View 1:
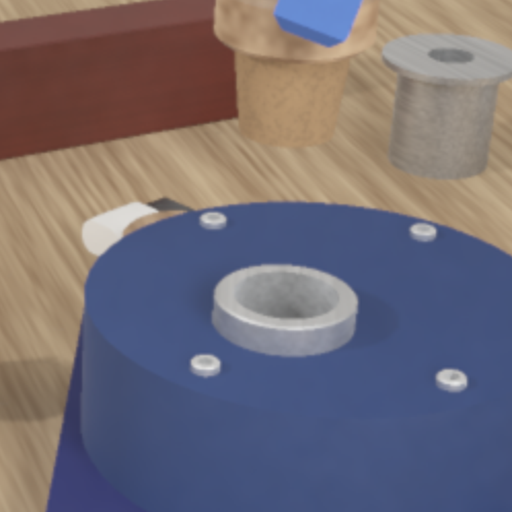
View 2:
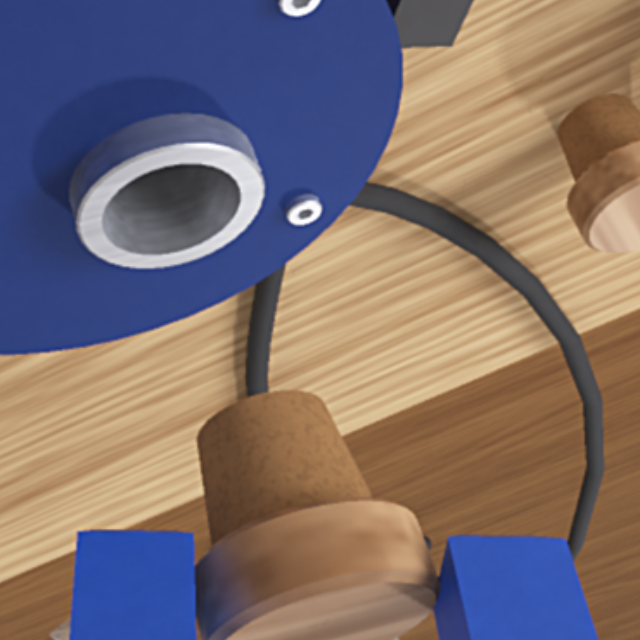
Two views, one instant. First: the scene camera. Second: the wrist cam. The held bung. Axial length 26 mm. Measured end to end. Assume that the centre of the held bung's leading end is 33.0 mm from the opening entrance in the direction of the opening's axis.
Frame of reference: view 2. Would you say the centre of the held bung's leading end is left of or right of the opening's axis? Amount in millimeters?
right, 3 mm

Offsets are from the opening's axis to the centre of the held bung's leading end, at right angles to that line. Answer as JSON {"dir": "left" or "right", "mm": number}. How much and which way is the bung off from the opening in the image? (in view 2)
{"dir": "right", "mm": 3}

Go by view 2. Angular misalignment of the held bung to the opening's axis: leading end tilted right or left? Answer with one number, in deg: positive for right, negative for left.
0

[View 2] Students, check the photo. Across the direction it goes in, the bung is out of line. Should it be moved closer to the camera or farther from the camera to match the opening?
Closer
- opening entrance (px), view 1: [286, 294]
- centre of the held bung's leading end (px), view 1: [286, 129]
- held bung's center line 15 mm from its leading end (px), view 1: [293, 45]
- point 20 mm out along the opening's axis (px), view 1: [295, 193]
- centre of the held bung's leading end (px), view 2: [261, 425]
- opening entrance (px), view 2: [171, 211]
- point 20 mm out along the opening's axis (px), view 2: [207, 332]
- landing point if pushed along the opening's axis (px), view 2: [196, 217]
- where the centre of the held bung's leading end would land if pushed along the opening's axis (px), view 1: [271, 301]
